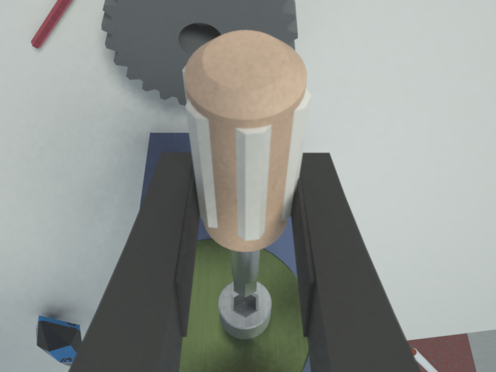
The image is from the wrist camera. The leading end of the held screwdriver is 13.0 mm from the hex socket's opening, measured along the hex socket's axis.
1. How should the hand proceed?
It's lined up and straight, so slide it straight in.
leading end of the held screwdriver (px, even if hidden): (245, 285)
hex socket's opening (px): (244, 302)
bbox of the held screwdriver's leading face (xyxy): [235, 276, 254, 295]
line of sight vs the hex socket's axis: 21°
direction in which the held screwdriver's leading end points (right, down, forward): [-0.01, 0.56, 0.83]
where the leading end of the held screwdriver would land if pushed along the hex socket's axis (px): (245, 302)
